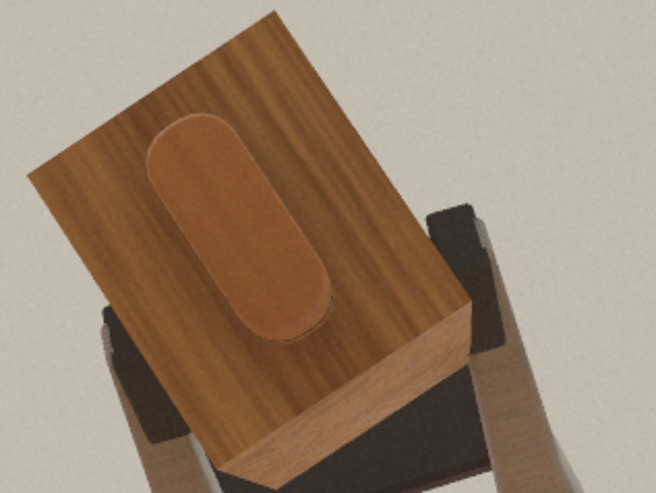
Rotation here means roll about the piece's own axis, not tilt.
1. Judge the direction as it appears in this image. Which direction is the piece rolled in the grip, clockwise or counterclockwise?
counterclockwise
